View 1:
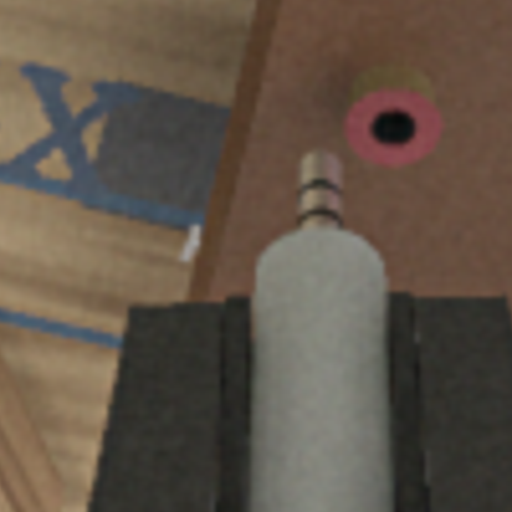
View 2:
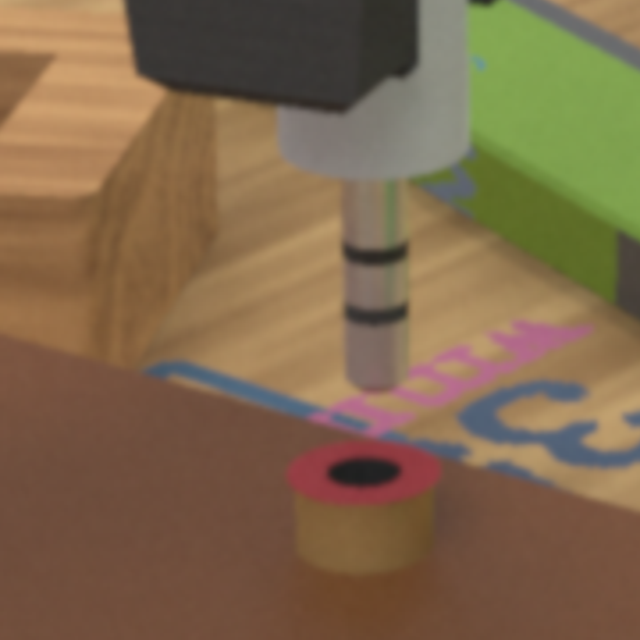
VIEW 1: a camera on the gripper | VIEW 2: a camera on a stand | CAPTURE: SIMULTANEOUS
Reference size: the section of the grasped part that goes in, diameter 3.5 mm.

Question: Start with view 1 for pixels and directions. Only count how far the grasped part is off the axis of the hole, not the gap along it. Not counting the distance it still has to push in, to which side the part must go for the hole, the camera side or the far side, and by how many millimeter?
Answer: To the camera side, 1.7 mm.

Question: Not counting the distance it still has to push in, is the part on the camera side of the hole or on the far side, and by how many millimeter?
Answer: On the far side, 1.7 mm.
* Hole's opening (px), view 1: [393, 127]
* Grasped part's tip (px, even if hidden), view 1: [319, 163]
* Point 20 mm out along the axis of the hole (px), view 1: [404, 290]
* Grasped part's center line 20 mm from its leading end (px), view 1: [320, 331]
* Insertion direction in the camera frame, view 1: [0.06, -0.60, 0.80]
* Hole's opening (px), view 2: [364, 472]
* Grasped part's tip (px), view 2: [377, 384]
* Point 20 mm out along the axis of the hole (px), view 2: [358, 125]
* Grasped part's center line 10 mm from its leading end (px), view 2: [374, 214]
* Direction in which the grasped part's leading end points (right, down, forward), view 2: [-0.06, 0.94, 0.34]
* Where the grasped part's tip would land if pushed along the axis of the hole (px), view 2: [377, 421]
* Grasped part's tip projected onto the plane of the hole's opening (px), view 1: [319, 147]
